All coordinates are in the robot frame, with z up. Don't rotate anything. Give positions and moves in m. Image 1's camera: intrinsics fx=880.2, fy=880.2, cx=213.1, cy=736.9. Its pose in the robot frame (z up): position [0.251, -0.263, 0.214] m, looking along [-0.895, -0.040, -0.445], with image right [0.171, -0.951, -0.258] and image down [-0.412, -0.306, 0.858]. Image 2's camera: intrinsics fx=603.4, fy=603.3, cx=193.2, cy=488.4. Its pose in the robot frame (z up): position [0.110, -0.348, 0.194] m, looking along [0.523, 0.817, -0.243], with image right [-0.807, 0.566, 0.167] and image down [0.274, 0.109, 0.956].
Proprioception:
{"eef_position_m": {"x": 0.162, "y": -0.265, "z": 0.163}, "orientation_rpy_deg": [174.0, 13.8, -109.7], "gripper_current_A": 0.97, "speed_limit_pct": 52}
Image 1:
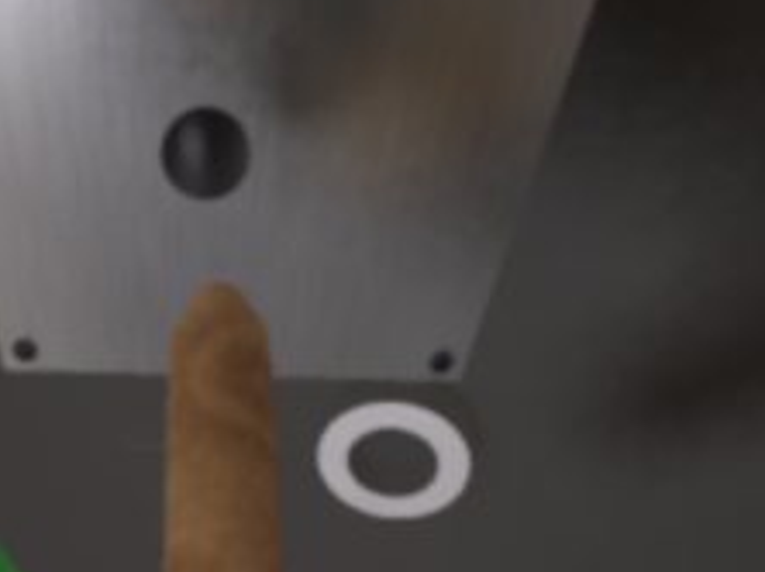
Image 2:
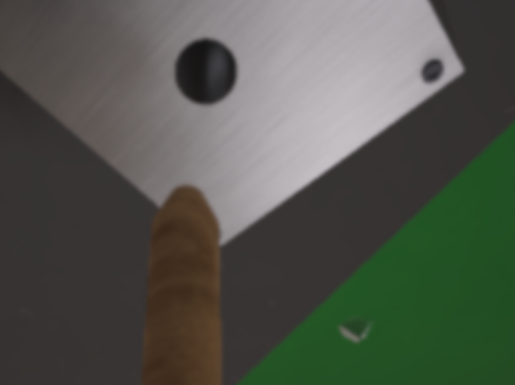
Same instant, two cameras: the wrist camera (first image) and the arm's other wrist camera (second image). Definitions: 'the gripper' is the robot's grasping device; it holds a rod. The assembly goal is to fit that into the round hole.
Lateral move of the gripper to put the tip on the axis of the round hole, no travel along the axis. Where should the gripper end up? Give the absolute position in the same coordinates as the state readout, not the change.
{"x": 0.158, "y": -0.264, "z": 0.163}

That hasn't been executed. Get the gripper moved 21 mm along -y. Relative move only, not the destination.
{"x": 0.000, "y": -0.021, "z": 0.000}
